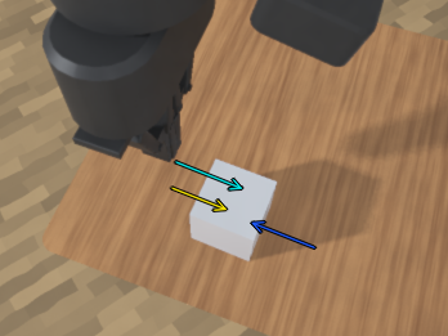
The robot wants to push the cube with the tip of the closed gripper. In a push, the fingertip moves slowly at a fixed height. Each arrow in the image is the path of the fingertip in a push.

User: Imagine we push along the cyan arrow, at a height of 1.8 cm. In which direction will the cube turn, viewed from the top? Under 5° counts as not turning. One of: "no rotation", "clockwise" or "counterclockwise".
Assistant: clockwise
